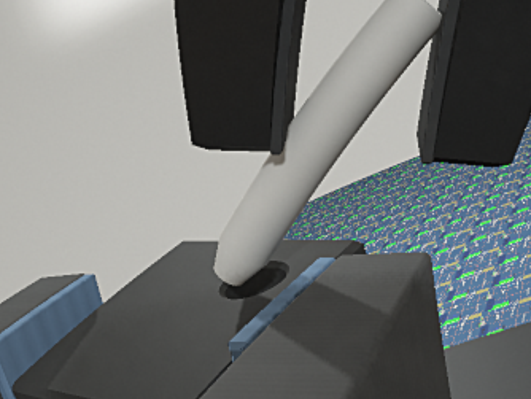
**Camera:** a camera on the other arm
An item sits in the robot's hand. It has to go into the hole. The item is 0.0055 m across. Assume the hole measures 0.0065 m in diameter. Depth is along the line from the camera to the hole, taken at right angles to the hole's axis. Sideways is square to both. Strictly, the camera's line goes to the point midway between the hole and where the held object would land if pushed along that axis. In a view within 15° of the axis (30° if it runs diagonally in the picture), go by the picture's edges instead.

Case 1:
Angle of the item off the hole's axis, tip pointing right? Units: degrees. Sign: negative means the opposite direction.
-44
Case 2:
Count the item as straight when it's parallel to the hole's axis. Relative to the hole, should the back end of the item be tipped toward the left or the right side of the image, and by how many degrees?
Toward the left side, 44 degrees
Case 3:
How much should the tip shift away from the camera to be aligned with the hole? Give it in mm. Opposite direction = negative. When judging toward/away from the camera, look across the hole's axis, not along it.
+0.4
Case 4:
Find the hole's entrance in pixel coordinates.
(253, 279)
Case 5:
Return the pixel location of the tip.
(228, 274)
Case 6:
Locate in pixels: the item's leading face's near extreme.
(228, 283)
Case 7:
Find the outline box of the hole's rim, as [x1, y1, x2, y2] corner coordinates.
[223, 263, 284, 296]
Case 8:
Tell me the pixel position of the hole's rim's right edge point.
(284, 268)
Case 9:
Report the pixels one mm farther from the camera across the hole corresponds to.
4.0
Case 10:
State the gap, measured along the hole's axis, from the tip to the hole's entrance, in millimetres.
1.6 mm
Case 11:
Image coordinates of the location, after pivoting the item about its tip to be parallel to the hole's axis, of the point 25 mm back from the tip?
(163, 12)
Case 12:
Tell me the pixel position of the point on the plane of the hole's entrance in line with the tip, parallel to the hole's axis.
(233, 288)
